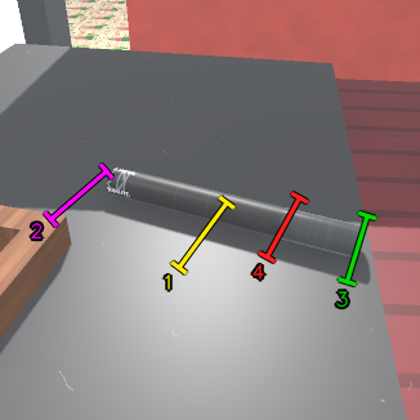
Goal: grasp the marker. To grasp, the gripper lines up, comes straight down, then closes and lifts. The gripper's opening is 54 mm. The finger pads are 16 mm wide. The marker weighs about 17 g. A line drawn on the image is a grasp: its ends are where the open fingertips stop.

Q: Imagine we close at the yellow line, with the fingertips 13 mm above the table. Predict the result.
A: A finger hits the marker on the way in.
